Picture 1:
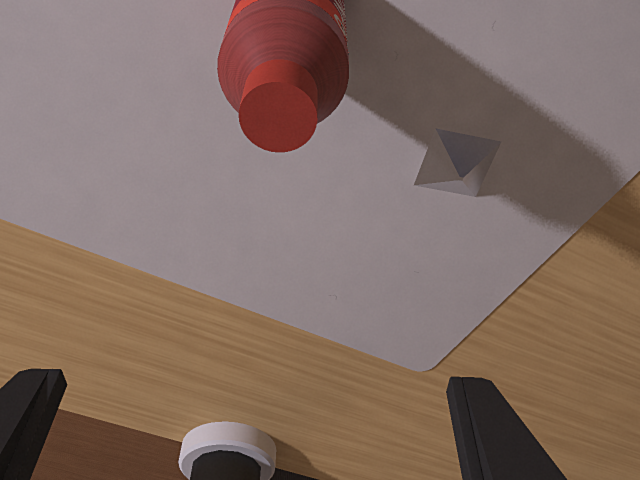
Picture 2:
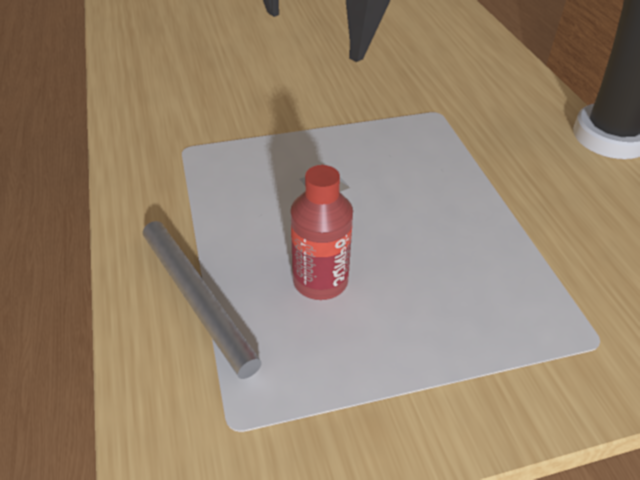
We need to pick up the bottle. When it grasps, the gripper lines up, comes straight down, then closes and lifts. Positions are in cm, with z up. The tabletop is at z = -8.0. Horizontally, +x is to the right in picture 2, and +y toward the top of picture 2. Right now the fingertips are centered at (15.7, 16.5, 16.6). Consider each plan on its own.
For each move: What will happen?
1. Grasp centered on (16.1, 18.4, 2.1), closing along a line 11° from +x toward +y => It slips out as the fingers close.
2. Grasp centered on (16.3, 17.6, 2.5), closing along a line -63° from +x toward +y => It's held firmly, and lifts cleanly.
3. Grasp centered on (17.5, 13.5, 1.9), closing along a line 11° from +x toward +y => The fingers miss it, and close on air.
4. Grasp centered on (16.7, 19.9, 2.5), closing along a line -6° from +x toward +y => The fingers miss it, and close on air.
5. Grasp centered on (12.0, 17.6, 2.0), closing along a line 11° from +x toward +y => A finger hits the bottle on the way in.
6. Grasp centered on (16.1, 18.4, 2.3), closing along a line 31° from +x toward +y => It slips out as the fingers close.
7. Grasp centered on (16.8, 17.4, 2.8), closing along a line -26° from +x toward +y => It's held firmly, and lifts cleanly.
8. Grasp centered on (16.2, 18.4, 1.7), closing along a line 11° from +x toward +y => It slips out as the fingers close.
